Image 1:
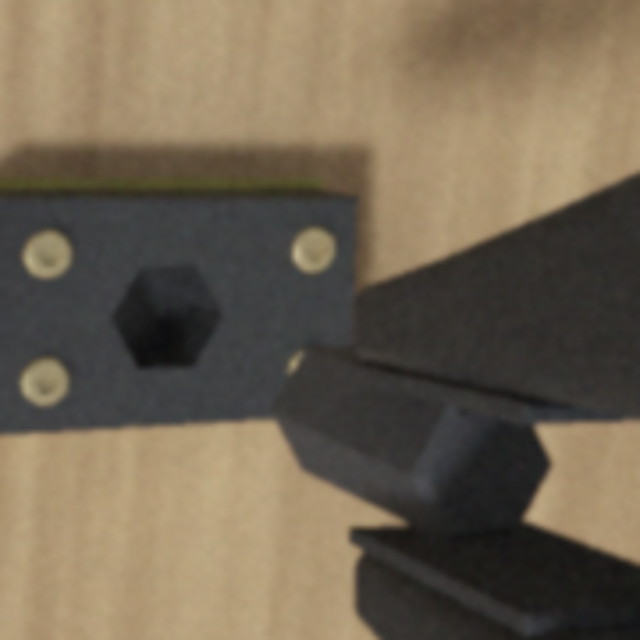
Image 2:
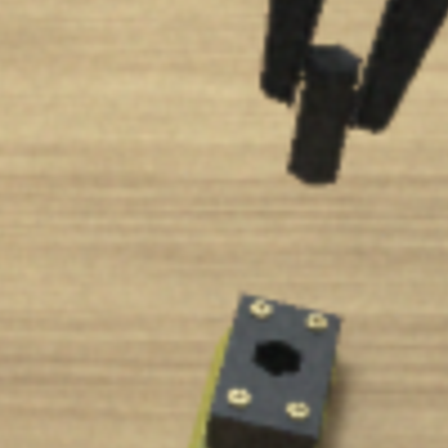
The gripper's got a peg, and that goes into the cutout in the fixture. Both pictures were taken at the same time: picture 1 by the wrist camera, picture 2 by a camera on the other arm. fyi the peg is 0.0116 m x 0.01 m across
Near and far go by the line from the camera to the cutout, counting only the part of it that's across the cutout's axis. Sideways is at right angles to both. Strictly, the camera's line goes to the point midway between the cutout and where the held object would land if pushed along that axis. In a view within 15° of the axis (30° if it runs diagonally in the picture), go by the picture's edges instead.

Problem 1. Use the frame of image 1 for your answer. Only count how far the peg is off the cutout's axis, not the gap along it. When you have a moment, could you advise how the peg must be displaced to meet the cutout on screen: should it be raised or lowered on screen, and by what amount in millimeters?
Raised, 1.7 mm
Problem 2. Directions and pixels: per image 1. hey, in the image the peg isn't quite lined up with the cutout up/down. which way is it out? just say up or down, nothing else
down
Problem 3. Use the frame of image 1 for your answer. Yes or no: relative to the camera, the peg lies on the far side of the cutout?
No
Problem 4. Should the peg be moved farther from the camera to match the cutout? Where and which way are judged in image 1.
Yes
